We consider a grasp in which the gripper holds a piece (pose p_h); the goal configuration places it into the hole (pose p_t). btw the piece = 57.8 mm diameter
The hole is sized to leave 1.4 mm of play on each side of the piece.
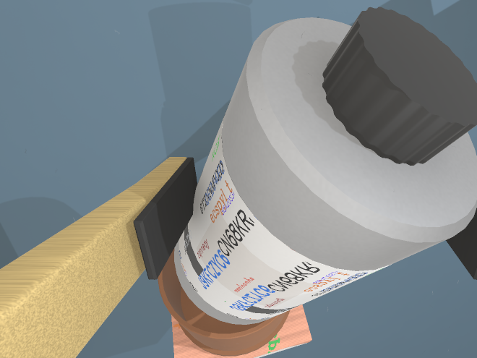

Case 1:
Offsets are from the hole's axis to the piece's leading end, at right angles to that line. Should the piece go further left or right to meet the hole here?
left

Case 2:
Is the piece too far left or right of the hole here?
right

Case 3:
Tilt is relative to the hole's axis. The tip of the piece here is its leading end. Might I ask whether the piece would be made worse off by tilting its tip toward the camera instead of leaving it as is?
No

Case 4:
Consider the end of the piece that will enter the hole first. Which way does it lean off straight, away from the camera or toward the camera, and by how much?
Away from the camera, 4°

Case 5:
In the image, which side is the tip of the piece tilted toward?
Left

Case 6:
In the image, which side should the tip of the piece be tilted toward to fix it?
Right
